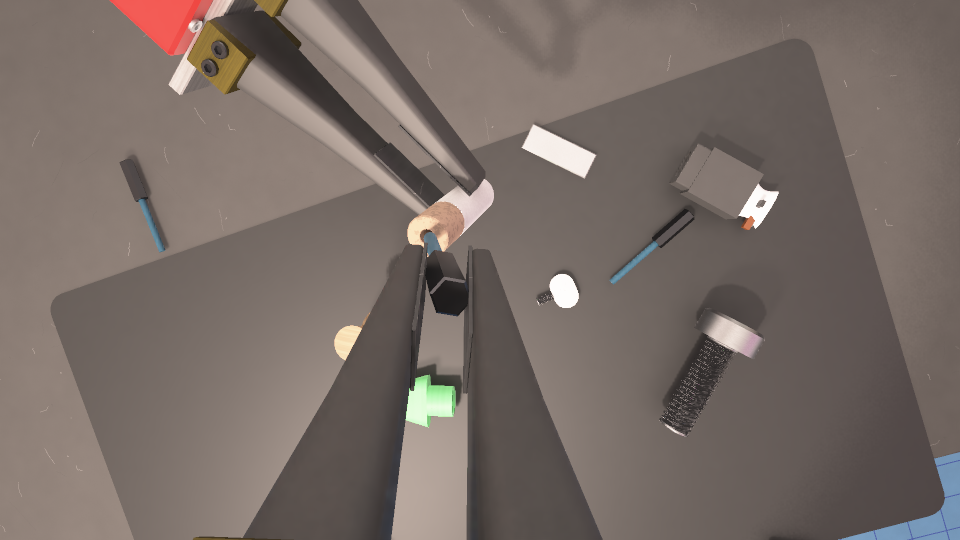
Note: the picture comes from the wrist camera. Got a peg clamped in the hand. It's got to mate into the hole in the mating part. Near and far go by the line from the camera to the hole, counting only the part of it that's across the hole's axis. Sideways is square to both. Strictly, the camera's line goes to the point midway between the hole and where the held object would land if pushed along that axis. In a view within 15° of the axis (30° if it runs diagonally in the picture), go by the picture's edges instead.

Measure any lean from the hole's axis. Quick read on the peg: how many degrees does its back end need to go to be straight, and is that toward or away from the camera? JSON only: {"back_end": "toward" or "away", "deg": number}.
{"back_end": "away", "deg": 26.9}
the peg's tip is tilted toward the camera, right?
no
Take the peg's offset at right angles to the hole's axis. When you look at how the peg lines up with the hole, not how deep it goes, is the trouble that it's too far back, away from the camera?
No
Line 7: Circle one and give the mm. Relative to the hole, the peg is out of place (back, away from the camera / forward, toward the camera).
Forward, toward the camera, 1.6 mm
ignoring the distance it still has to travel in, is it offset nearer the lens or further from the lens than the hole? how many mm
nearer the lens, 1.6 mm
